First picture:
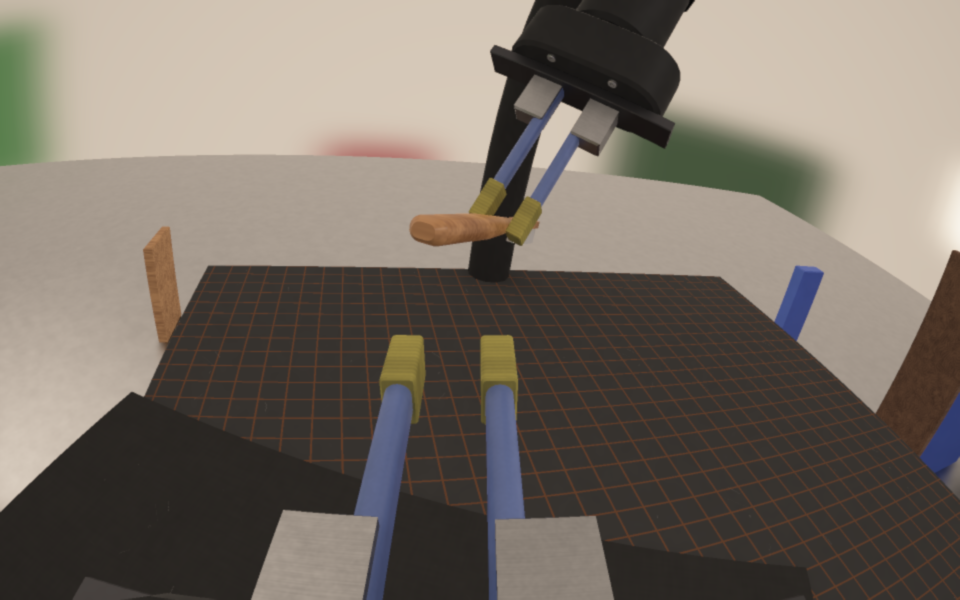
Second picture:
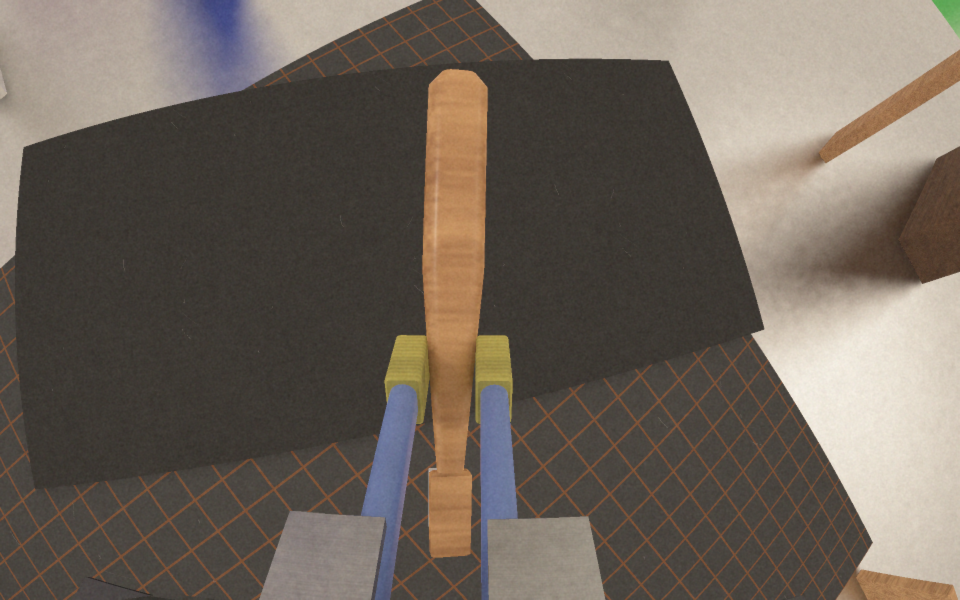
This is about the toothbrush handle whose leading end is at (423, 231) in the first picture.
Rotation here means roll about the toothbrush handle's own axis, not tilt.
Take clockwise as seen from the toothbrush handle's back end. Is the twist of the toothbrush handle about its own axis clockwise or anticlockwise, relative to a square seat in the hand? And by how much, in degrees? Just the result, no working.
12.3° clockwise
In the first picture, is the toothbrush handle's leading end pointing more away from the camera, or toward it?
Toward
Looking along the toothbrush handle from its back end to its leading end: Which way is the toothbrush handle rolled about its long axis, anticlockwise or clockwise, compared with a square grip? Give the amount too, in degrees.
12.3° clockwise
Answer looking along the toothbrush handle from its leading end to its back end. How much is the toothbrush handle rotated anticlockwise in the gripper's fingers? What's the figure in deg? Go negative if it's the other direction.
12.3
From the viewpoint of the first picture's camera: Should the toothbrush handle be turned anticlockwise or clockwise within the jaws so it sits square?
Clockwise
